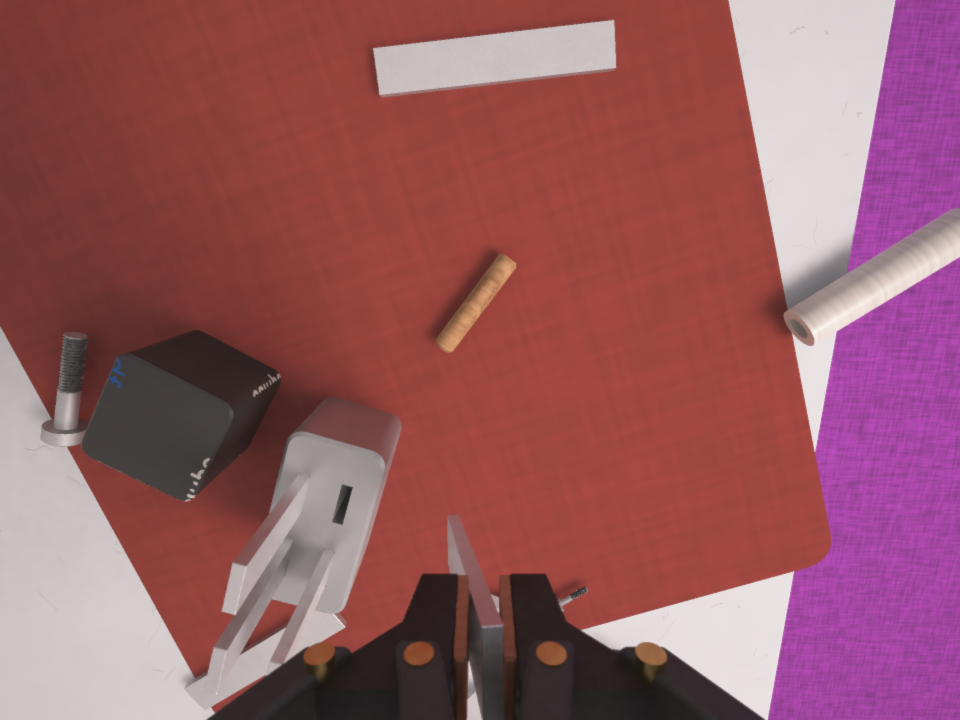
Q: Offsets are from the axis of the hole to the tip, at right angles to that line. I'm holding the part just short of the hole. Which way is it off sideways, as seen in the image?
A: Right.

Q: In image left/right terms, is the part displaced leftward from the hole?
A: No

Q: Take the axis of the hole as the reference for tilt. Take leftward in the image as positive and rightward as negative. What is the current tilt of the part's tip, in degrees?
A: 2°

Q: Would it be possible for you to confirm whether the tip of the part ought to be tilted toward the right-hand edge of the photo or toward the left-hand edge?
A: It ought to be tilted toward the right-hand edge.

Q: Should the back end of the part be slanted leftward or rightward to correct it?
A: It should be slanted leftward.

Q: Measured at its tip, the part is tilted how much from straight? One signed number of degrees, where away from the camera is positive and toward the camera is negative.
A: +20°

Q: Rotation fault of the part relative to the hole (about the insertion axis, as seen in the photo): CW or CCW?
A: CCW

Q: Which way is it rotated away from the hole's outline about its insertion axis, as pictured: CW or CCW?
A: CCW

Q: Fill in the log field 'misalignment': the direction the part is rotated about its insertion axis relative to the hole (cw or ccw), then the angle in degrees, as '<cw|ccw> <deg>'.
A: ccw 17
